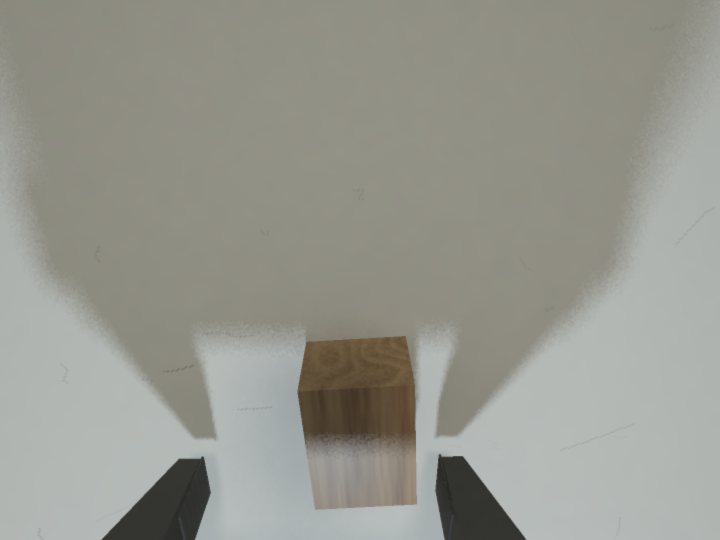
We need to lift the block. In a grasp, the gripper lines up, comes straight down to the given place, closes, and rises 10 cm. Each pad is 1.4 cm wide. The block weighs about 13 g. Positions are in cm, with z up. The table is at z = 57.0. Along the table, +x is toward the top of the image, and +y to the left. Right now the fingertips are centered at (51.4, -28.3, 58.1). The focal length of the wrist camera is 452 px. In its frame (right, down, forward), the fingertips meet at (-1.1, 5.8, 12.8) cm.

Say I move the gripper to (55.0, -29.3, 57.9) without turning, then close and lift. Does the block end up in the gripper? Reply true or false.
true

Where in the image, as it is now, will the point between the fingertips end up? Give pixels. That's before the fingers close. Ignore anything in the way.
(358, 364)

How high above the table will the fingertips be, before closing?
0.9 cm
